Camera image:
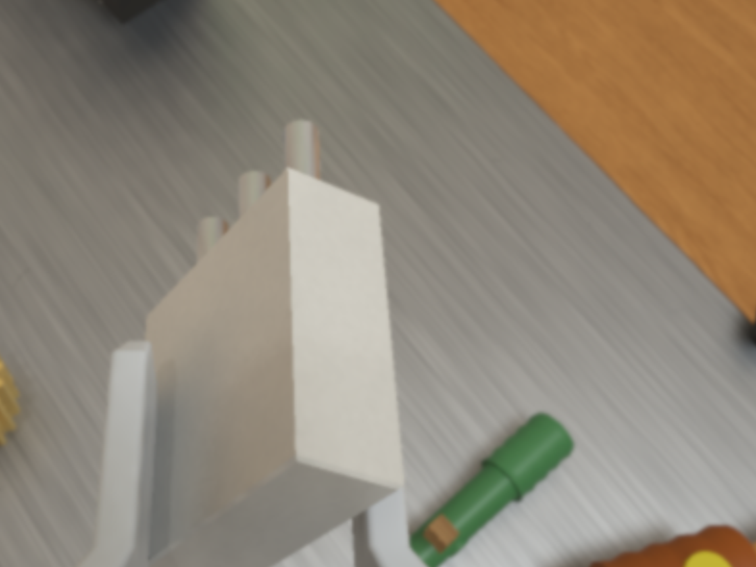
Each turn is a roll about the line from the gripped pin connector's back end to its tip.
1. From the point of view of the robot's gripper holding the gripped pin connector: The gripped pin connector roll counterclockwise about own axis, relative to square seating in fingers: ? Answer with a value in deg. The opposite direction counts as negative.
-31
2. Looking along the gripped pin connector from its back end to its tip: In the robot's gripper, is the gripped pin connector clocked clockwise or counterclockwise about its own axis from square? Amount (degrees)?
clockwise, 31°
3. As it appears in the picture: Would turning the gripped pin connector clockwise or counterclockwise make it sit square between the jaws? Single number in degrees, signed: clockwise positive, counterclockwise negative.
-31
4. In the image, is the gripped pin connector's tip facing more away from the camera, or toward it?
away
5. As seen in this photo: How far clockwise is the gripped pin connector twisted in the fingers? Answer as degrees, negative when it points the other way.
+31
